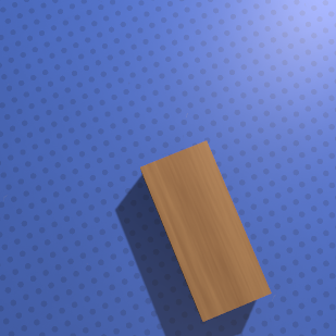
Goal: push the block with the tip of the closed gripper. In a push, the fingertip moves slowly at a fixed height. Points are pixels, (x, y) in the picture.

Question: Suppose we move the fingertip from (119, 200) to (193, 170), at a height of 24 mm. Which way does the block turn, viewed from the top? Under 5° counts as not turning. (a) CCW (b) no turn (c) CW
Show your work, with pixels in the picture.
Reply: In the picture, it goes mostly right.
The center of mass is at (202, 230).
The push's line passes above the center of mass.
Pushing right, above the center of mass, turns it clockwise.
Answer: c
